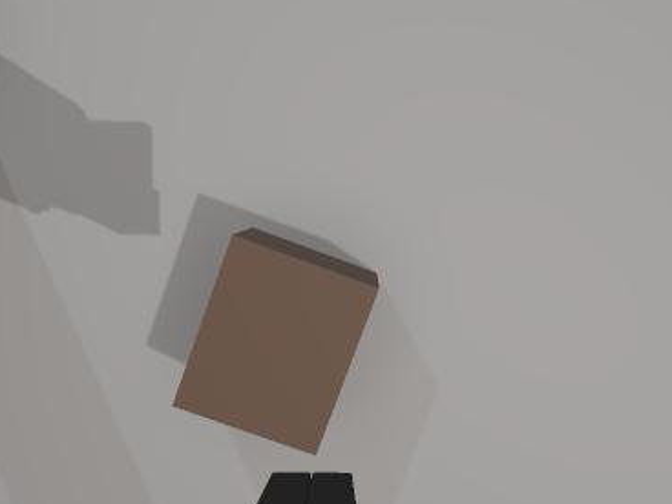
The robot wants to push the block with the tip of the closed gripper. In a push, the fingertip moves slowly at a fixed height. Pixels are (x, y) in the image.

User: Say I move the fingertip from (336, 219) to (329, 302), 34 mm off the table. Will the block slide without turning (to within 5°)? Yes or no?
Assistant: No
